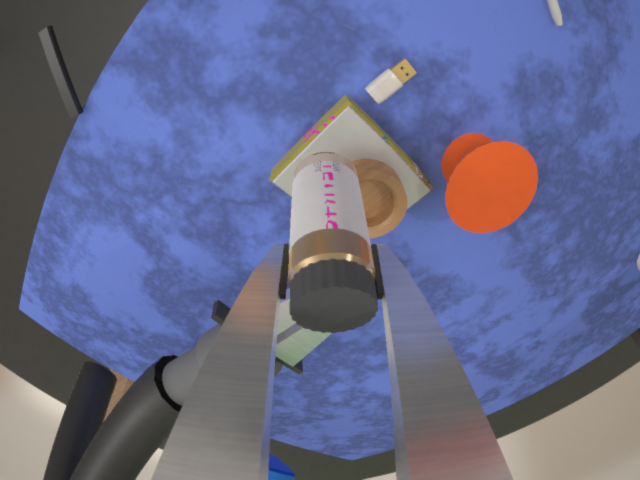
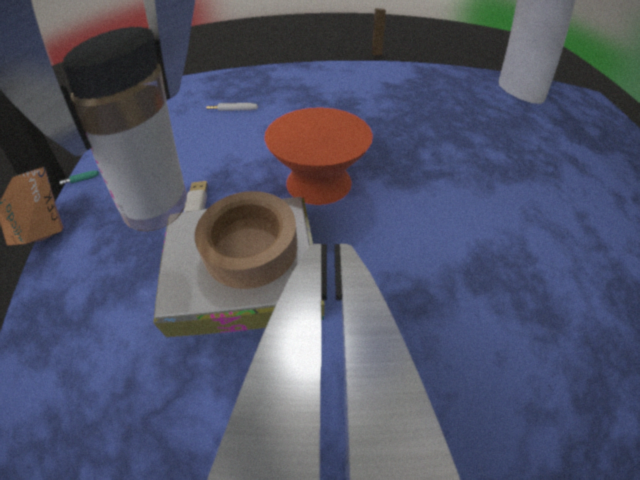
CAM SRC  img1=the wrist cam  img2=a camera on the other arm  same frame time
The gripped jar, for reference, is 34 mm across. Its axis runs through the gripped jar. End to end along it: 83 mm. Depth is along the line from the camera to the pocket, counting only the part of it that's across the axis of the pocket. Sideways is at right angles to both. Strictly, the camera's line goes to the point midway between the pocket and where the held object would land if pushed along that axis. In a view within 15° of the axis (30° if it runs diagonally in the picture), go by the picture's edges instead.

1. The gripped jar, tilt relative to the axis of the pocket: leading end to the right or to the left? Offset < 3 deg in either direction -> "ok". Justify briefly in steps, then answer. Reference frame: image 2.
Leading end at (154, 205)
50 mm back along its center line: (126, 120)
If it were straight, that would be at (116, 117)
The difference has a component of 9.8 px to the right
At about 2.49 px/mm, that's 9.8 / 2.49 = 3.9 mm
Its back end leans asin(3.9 / 50) = 4° that way, so its leading end points to the left
=> left
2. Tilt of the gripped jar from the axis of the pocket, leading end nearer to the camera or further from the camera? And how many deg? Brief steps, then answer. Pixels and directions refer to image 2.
If it were straight, the gripped jar would be seen about 52° from end-on
It's seen about 45° from end-on
Its back end leans 52 - 45 = 7° nearer to the camera, so its leading end points further from the camera
=> further, 7 deg
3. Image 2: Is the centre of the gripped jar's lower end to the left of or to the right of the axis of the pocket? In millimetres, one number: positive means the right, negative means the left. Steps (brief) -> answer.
Leading end at (154, 205), pocket at (244, 226)
Gap along the axis ≈ 19.4 mm
Pushed straight in, it lands at (167, 231)
Its miss has a component of 73.6 px to the left
Scale that way ≈ 1.94 px/mm
Offset = 73.6 / 1.94 = 37.9 mm
=> -37.9
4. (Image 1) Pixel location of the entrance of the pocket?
(367, 206)
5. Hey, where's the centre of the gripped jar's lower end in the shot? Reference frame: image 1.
(325, 176)
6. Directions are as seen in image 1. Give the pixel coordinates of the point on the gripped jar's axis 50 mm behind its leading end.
(329, 246)
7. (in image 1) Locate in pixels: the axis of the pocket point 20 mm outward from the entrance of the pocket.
(371, 225)
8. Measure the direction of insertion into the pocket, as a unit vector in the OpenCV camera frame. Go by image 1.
[-0.01, -0.62, 0.79]
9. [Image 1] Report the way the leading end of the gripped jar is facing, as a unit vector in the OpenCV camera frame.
[-0.03, -0.73, 0.69]
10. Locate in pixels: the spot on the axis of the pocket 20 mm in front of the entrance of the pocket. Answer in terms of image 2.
(236, 197)
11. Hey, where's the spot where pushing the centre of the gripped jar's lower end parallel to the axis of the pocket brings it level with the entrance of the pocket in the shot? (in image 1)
(324, 161)
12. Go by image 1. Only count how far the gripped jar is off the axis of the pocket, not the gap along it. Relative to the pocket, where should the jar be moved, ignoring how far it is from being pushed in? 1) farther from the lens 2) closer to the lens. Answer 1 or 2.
1
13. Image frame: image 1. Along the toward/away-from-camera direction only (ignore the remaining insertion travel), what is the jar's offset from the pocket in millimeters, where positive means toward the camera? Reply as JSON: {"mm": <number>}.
{"mm": 35.7}
